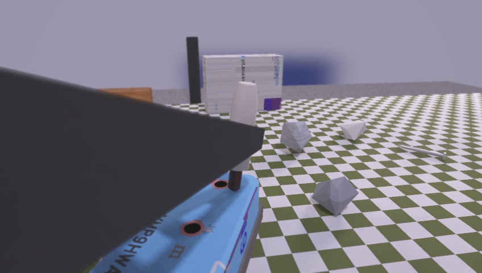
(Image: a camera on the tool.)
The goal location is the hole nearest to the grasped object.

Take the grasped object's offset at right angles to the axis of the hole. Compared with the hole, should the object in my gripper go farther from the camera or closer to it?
It should go farther from the camera.
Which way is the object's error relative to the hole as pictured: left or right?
Right
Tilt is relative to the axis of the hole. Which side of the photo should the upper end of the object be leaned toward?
The left.
